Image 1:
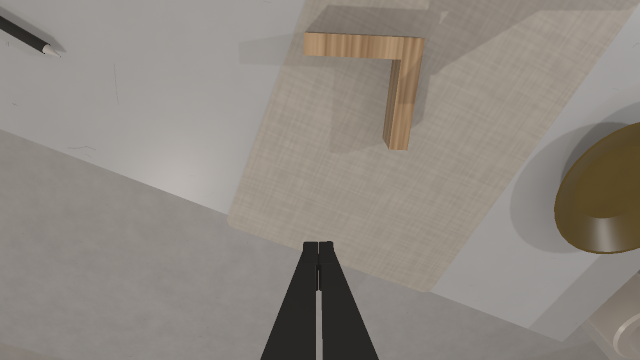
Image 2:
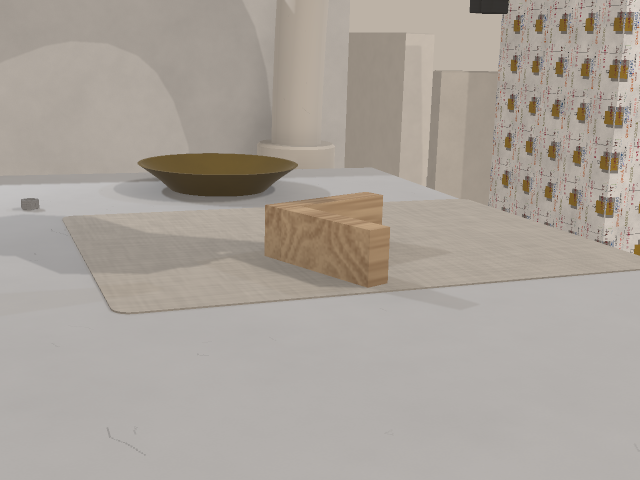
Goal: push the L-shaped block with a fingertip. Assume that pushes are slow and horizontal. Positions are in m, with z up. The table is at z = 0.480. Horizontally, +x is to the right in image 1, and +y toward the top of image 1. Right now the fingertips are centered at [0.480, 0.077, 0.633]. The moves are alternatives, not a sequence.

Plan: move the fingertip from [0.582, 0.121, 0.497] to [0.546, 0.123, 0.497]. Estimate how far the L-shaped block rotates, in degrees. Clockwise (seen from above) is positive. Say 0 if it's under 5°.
17

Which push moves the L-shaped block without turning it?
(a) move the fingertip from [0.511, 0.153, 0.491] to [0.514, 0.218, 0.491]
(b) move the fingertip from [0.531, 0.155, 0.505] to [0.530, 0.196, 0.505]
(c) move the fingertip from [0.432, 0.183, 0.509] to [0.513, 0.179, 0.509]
(b)

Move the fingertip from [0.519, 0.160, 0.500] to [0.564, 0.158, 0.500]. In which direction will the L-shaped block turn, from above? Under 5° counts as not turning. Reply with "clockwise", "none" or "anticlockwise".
none

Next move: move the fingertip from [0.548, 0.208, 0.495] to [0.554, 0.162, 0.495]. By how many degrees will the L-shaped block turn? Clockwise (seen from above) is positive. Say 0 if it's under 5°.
19

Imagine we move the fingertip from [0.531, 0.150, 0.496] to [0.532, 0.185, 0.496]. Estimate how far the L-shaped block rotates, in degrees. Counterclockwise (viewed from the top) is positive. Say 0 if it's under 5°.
0

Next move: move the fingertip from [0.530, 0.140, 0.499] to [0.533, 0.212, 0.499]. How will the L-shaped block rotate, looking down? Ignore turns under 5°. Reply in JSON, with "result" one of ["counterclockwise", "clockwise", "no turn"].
{"result": "no turn"}

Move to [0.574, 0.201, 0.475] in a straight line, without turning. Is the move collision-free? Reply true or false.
false

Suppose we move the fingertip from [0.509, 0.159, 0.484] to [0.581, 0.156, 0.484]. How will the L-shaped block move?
It slides along with almost no turn.

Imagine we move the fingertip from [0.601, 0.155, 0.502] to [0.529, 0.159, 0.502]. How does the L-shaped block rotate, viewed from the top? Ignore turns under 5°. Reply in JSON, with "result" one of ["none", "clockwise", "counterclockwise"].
{"result": "none"}

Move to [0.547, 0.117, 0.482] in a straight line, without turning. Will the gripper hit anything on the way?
Yes

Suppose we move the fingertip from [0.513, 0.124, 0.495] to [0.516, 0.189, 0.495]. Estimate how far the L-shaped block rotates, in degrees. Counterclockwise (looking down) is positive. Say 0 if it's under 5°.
-8

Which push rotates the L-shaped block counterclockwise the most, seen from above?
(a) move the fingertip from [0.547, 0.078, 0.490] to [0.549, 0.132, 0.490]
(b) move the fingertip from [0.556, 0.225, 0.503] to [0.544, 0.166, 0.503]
(a)

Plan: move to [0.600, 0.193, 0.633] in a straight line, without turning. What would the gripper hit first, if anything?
Nothing
